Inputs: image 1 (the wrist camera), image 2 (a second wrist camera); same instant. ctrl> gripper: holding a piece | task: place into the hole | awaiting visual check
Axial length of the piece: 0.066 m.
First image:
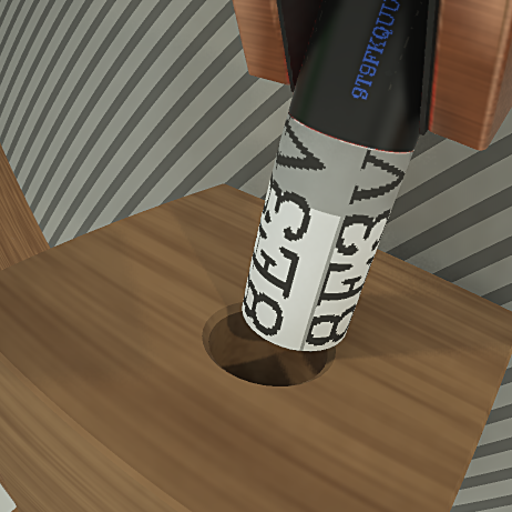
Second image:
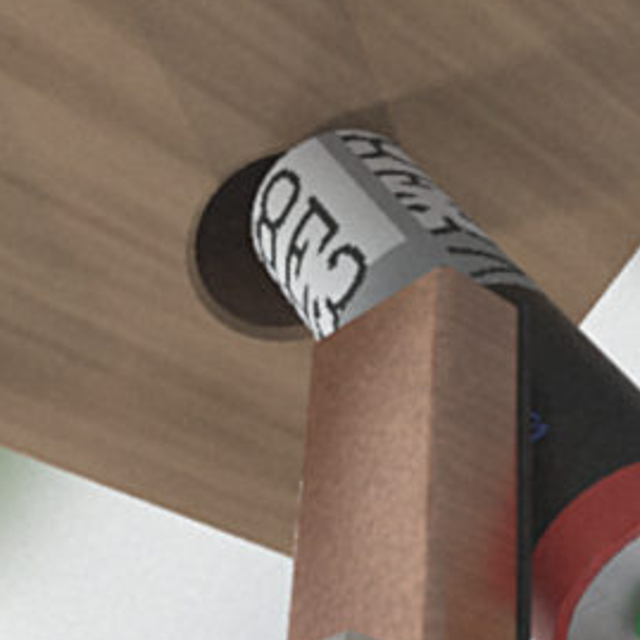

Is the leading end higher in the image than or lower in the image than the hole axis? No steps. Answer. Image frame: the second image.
Higher

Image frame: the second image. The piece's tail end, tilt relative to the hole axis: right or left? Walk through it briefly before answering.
Leading end at (338, 213)
50 mm back along its center line: (569, 486)
If it were straight, that would be at (543, 475)
The difference has a component of 27.5 px right
At about 12.36 px/mm, that's 27.5 / 12.36 = 2.2 mm
Its tail end leans asin(2.2 / 50) = 3° that way, so its leading end points left
=> Right

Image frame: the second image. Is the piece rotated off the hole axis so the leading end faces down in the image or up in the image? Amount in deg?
2 deg up
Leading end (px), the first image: (294, 316)
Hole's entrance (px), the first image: (269, 339)
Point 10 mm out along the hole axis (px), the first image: (278, 287)
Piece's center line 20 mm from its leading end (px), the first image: (325, 211)
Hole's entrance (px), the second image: (293, 246)
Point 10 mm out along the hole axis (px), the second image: (322, 288)
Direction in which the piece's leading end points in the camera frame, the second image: [-0.46, -0.54, 0.71]
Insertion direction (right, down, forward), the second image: [-0.42, -0.52, 0.74]
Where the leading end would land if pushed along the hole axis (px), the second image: (332, 205)
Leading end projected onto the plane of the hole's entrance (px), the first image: (292, 326)

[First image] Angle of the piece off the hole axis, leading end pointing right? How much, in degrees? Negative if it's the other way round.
-3
